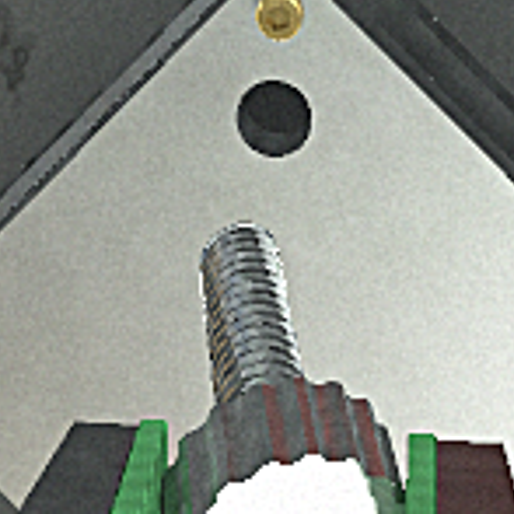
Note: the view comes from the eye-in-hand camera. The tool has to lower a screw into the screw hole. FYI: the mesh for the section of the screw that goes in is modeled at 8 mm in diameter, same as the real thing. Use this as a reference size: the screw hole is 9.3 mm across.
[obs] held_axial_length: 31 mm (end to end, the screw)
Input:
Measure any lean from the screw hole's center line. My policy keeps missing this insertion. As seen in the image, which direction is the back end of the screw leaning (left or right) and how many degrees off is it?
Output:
Right, 18 degrees
